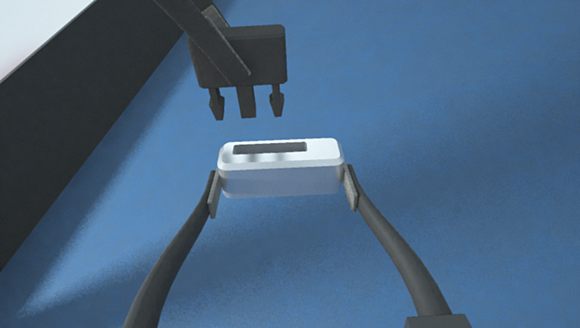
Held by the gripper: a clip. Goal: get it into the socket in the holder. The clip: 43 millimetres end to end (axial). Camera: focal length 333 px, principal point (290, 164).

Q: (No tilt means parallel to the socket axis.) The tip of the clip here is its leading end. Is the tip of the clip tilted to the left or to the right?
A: The tip is tilted to the right.

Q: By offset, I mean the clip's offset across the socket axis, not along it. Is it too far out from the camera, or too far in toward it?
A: Too far out from the camera, 15.0 mm.

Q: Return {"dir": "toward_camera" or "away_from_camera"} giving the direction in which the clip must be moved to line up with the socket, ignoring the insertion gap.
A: {"dir": "toward_camera"}

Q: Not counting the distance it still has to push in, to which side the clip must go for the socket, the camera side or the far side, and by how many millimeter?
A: To the camera side, 15.0 mm.

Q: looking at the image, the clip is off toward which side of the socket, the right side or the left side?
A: the left side

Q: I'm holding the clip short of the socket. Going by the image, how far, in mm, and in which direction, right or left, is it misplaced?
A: 9.0 mm, left

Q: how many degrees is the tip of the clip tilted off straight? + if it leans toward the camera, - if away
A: -6°

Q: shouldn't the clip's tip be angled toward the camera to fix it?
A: yes
